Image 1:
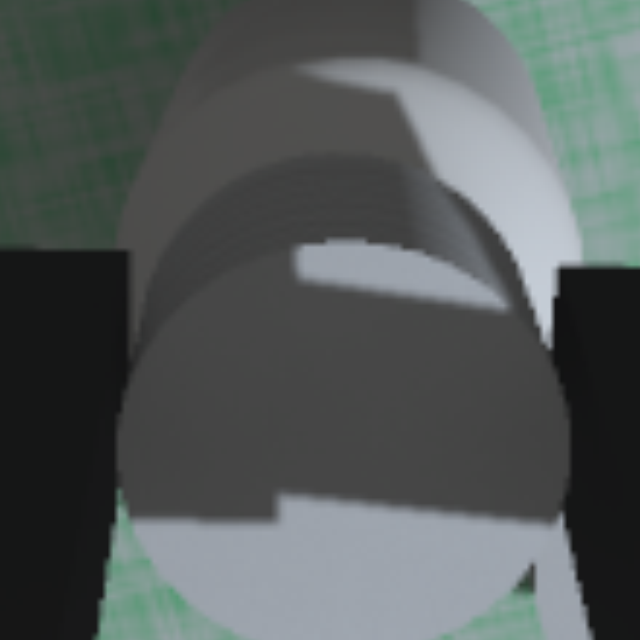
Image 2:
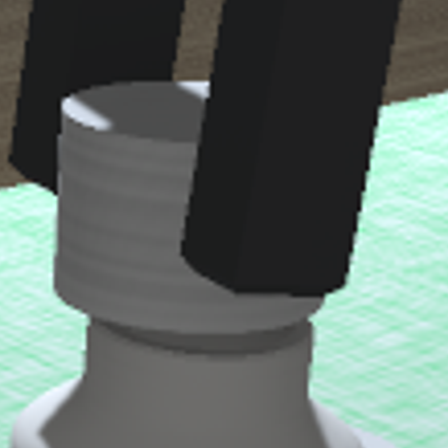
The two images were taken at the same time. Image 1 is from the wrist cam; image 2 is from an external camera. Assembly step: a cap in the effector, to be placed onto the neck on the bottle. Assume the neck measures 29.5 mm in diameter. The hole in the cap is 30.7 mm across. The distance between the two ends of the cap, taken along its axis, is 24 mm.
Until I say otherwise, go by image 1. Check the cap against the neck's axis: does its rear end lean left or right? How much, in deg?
3° right
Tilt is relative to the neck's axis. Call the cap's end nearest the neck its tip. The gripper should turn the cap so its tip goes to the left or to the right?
So the tip goes to the right.
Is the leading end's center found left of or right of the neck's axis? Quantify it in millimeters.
0.7 mm left
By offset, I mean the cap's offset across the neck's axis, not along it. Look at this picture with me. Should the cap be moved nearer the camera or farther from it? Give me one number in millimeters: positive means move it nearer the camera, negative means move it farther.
-2.8 mm
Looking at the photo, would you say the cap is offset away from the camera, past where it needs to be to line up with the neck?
No
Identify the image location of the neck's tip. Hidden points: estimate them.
[342, 353]
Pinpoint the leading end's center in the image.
[336, 339]
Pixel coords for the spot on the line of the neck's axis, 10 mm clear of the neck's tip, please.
[340, 398]
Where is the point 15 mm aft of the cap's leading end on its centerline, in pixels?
[340, 408]
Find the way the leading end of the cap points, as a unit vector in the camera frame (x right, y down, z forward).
[0.00, -0.28, 0.96]
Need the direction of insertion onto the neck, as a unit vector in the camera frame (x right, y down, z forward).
[0.05, -0.27, 0.96]
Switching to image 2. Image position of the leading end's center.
[187, 293]
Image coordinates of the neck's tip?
[201, 317]
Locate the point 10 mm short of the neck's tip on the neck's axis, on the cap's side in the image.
[209, 244]
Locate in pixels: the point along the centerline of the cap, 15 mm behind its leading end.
[195, 180]
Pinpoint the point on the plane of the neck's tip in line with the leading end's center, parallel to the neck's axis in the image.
[185, 320]
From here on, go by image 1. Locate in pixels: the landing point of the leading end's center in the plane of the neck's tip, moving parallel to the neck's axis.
[337, 324]
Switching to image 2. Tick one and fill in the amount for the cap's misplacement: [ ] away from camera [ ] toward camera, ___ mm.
Toward camera, 2.0 mm
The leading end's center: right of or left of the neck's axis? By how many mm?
2.1 mm left
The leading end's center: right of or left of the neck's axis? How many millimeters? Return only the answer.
2.1 mm left
